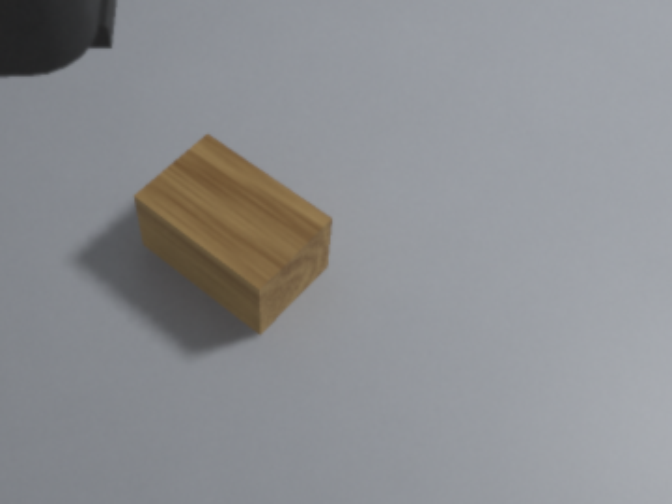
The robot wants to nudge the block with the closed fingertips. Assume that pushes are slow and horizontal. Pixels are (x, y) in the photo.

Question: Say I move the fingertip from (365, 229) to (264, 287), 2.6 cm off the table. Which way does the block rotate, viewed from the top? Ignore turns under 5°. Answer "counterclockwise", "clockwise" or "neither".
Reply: clockwise
